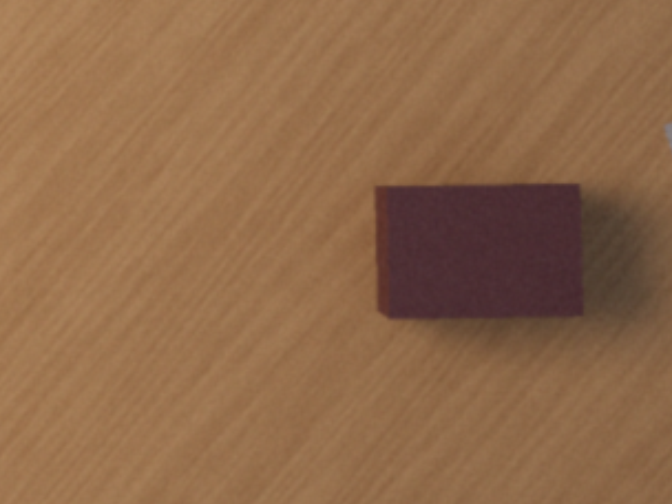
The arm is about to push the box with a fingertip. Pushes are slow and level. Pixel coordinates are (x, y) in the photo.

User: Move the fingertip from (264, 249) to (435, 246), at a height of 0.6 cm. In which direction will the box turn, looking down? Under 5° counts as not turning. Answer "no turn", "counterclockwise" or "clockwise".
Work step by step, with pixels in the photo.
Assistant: In the photo, it goes mostly right.
The center of mass is at (475, 249). Projected to the push's height, it's at (469, 247).
The push's line passes through the center of mass.
Pushing right, through the center of mass, slides it with almost no turn.
Answer: no turn
